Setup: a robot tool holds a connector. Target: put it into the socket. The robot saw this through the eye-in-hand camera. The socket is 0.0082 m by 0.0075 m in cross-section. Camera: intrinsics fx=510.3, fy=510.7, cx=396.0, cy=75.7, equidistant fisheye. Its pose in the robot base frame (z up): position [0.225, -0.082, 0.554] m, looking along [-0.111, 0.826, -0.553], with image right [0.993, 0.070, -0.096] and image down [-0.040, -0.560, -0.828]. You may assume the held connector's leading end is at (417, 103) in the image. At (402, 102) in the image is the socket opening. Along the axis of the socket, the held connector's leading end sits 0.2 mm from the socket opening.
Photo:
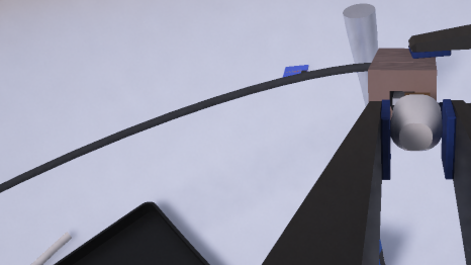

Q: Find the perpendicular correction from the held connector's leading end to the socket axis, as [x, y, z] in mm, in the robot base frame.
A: [-4.9, -0.1, 0.5]

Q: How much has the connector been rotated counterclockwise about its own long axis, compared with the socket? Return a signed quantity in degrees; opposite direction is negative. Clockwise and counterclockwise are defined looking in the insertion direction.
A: 0

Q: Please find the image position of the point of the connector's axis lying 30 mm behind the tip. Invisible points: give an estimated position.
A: (416, 134)

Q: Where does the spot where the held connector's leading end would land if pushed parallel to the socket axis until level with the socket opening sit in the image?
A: (417, 103)

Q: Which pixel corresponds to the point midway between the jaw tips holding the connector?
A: (416, 128)

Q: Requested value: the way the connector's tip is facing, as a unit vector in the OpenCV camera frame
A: [0.05, -0.22, 0.97]

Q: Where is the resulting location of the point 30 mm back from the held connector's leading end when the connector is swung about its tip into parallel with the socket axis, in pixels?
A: (416, 134)

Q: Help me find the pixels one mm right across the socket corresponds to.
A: 3.1

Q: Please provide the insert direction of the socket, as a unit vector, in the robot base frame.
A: [-0.05, 0.93, -0.36]

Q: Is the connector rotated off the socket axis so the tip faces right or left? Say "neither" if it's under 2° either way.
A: neither

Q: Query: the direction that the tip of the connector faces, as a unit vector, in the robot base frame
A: [-0.05, 0.93, -0.36]

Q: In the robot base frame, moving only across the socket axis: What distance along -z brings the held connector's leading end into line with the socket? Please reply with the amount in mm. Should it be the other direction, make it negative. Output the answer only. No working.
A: -1
